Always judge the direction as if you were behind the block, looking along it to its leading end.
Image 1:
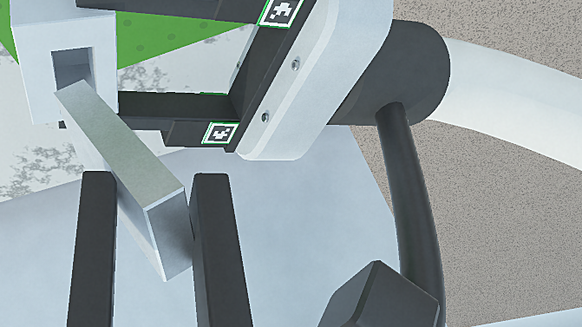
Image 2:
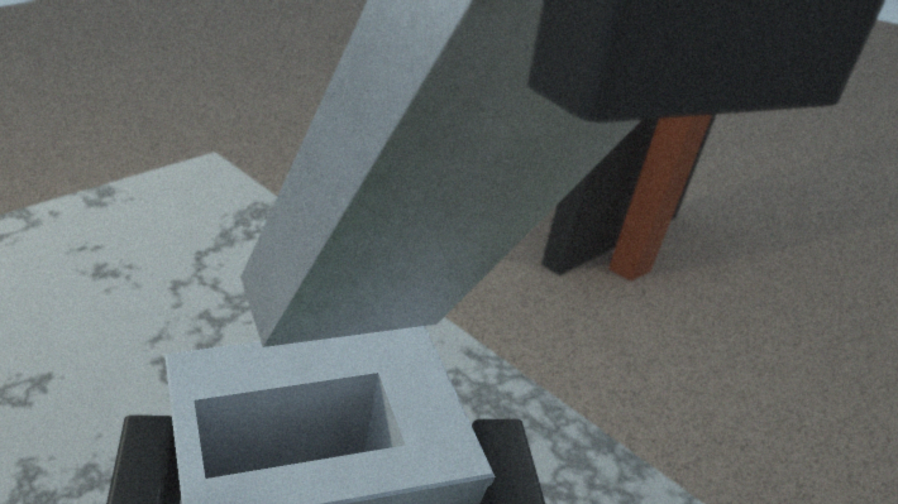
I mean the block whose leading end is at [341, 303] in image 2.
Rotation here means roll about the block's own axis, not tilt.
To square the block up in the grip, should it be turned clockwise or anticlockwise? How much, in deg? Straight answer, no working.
15° clockwise
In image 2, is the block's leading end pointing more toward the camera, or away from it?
Away
